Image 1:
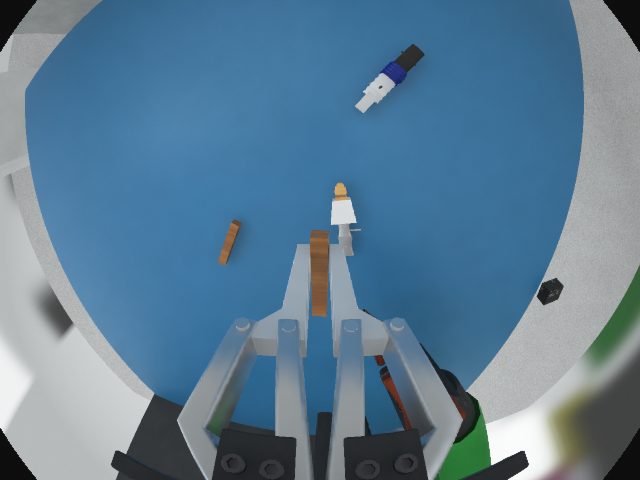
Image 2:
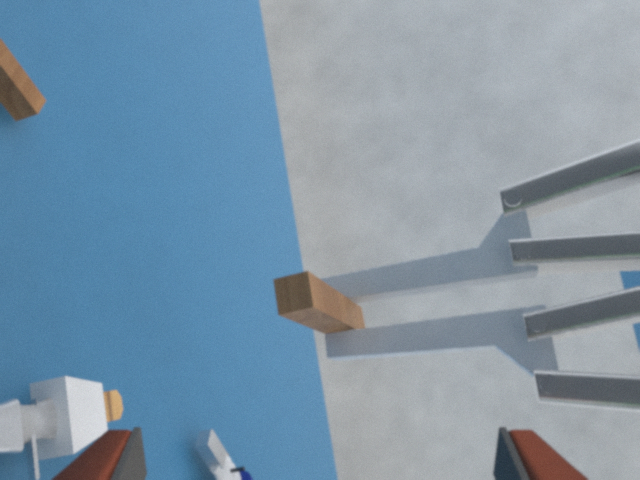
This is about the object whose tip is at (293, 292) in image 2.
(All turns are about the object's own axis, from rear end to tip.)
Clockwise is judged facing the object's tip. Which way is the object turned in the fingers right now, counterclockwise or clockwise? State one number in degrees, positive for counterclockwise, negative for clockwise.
4
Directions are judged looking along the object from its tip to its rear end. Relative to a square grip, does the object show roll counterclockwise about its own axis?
yes
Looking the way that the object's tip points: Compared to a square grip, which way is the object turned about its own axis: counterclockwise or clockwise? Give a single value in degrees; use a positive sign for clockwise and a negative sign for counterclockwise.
4
